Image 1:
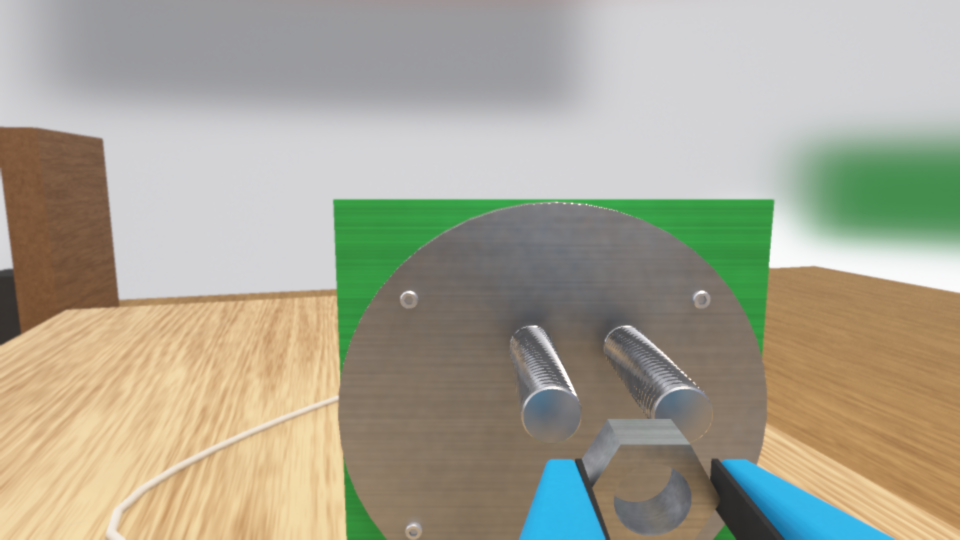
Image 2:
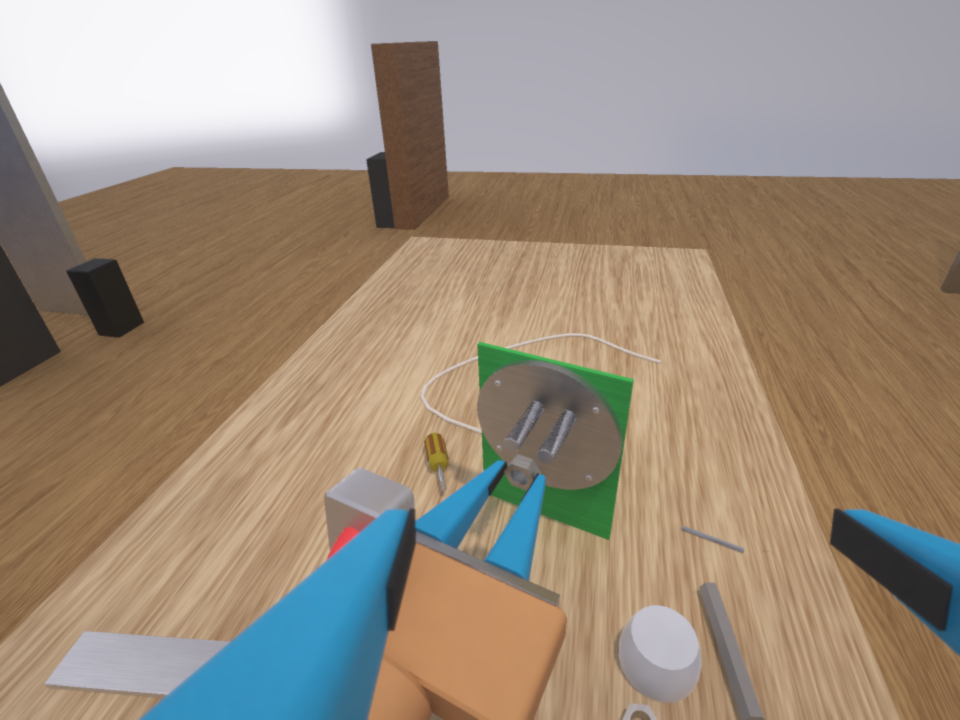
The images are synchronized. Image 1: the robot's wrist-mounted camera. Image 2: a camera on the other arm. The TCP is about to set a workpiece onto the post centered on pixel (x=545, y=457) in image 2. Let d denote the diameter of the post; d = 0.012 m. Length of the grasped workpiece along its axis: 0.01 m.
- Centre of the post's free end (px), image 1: (683, 416)
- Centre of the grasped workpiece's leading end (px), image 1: (636, 469)
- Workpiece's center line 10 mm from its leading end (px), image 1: (652, 499)
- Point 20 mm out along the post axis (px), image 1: (726, 467)
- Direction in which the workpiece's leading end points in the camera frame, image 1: [0.00, -0.16, 0.99]
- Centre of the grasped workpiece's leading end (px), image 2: (525, 467)
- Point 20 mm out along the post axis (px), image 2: (533, 477)
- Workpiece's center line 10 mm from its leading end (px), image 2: (519, 477)
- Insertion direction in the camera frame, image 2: [0.47, -0.48, 0.74]
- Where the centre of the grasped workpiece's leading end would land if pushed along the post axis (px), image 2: (530, 459)
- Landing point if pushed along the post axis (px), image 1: (625, 449)
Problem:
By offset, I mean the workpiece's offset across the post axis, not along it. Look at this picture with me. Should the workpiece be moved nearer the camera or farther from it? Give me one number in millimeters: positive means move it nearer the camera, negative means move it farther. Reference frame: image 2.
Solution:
+10.1 mm
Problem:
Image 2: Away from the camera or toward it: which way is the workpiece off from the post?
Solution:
away
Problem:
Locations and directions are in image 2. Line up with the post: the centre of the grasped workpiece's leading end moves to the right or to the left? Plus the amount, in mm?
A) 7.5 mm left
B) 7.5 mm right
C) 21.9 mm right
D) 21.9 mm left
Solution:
B
